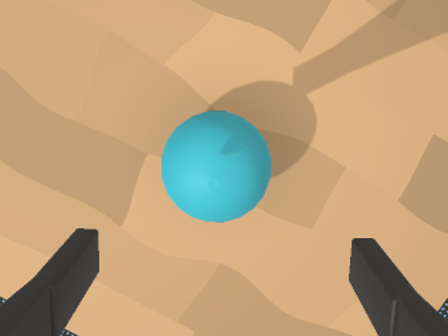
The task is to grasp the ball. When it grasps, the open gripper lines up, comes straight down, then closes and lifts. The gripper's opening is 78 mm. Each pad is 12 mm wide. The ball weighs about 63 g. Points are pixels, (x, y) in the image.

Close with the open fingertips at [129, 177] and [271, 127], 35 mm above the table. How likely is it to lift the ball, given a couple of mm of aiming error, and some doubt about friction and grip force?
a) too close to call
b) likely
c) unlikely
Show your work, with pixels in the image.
Way in: clear.
The fingers overlap it by 22 mm from their tips.
Width at the pads: 55 mm
Once gripped, the pads press on it about 15° from head-on.
Weight: about 63 g
Center of mass: [216, 165], 11 mm horizontally from the middle of where it's gripped
The pads can hold that.
Answer: b
